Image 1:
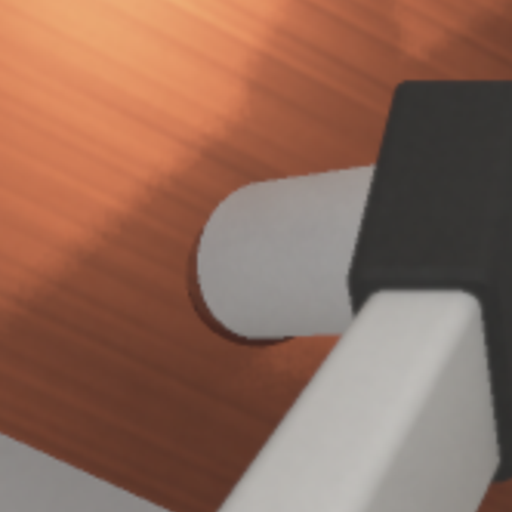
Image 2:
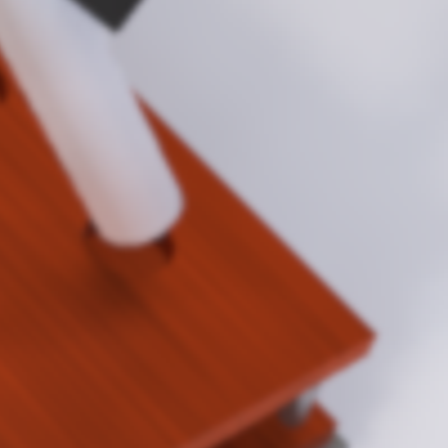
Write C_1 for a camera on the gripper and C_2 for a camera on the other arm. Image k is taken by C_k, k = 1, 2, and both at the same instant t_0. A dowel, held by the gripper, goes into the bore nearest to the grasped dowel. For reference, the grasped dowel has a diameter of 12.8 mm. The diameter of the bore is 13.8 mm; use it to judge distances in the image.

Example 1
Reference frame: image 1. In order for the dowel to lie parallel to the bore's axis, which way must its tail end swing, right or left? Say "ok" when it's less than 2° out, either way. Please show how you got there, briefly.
Tip at [265, 259]
10 mm back along its center line: [332, 252]
If it were straight, that would be at [274, 280]
The difference has a component of 59.0 px right
At about 12.65 px/mm, that's 59.0 / 12.65 = 4.7 mm
Its tail end leans asin(4.7 / 10) = 28° that way, so its tip points left
=> left
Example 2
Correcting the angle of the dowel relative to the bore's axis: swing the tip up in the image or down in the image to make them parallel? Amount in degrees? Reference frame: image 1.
10° up
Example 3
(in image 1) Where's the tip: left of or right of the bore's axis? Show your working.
Tip at [265, 259], bore at [266, 267]
Gap along the axis ≈ 9.3 mm
Pushed straight in, it lands at [257, 241]
Its miss has a component of 9.7 px left
Scale that way ≈ 11.48 px/mm
Offset = 9.7 / 11.48 = 0.8 mm
=> left
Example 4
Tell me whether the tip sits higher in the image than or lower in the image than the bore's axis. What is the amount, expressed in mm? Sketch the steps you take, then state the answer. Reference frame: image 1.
Tip at [265, 259], bore at [266, 267]
Gap along the axis ≈ 9.3 mm
Pushed straight in, it lands at [257, 241]
Its miss has a component of 26.8 px up in the image
Scale that way ≈ 11.4 px/mm
Offset = 26.8 / 11.4 = 2.4 mm
=> 2.4 mm higher
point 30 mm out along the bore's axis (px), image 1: [296, 338]
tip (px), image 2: [139, 211]
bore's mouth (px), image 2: [129, 241]
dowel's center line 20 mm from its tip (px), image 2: [89, 112]
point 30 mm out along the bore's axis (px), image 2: [166, 94]
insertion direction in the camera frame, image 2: [-0.27, 0.59, 0.76]
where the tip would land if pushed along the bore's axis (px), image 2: [128, 253]
